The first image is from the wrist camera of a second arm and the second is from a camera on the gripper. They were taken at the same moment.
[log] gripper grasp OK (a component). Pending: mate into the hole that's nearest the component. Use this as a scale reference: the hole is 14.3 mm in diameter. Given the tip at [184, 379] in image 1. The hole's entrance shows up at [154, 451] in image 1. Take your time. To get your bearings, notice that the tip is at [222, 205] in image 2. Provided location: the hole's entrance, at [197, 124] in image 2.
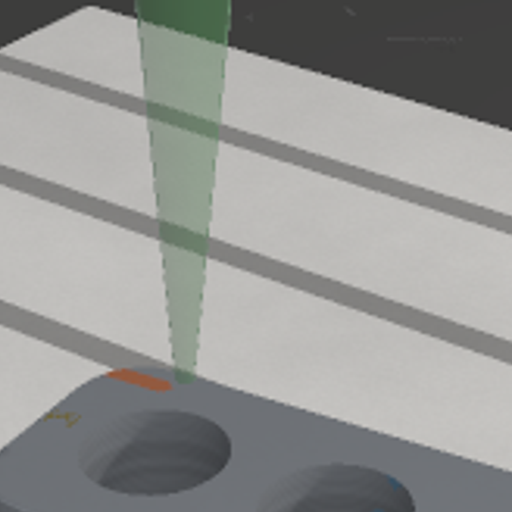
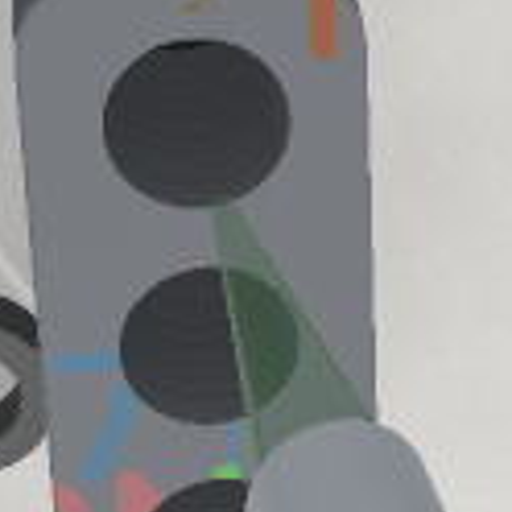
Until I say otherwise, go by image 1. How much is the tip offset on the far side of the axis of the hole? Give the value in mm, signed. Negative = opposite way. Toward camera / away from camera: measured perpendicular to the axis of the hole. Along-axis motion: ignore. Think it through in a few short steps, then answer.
Image 1: tip at [184, 379], hole at [154, 451]
Image 2: tip at [222, 205], hole at [197, 124]
Let g be the gap along the axis, d the offset away from image 1's camera, and s the offset to the right in image 1
s ≈ 3.2 mm
In image 1 it looks 6.4 mm out along the axis: 0.83 g + 0.56 d - 0.01 s = 6.4
In image 2 it looks 1.0 mm across the axis (right is positive): 0.86 d + 0.51 s = 1.0
Solving: g = 8.2 mm, d = -0.7 mm
Answer: -0.7

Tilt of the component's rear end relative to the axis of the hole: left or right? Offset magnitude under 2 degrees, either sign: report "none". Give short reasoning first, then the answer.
Tip at [184, 379]
30 mm back along its center line: [183, 66]
If it were straight, that would be at [166, 77]
The difference has a component of 18.6 px right
At about 11.93 px/mm, that's 18.6 / 11.93 = 1.6 mm
Its rear end leans asin(1.6 / 30) = 3° that way, so its tip points left
Answer: right

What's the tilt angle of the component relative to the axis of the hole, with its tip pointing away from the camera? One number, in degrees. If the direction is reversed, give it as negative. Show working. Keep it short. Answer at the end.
Tip at [184, 379]
30 mm back along its center line: [183, 66]
If it were straight, that would be at [166, 77]
The difference has a component of 12.0 px away from the camera
At about 4.93 px/mm, that's 12.0 / 4.93 = 2.4 mm
Its rear end leans asin(2.4 / 30) = 5° that way, so its tip points towards the camera
Answer: -5

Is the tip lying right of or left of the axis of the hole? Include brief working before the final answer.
Tip at [184, 379], hole at [154, 451]
Gap along the axis ≈ 8.2 mm
Pushed straight in, it lands at [189, 453]
Its miss has a component of 34.1 px right
Scale that way ≈ 10.78 px/mm
Offset = 34.1 / 10.78 = 3.2 mm
Answer: right
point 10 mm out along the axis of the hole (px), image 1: [148, 360]
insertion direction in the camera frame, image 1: [-0.02, 0.83, 0.55]
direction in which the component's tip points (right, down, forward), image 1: [-0.06, 0.88, 0.47]
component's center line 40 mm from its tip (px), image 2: [329, 477]
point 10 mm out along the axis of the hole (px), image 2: [205, 180]
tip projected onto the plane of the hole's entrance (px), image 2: [215, 158]

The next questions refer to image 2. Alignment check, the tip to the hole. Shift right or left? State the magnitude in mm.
left, 1.0 mm

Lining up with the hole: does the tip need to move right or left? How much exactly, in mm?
left, 1.0 mm
